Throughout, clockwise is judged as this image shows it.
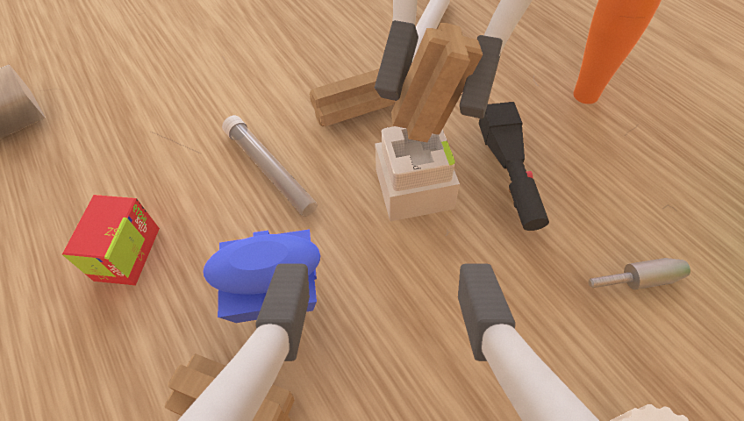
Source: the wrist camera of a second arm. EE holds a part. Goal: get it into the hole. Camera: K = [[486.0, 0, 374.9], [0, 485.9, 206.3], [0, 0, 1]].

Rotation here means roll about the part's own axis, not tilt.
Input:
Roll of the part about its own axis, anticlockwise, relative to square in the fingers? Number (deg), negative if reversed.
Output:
+23

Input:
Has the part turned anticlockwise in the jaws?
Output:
yes
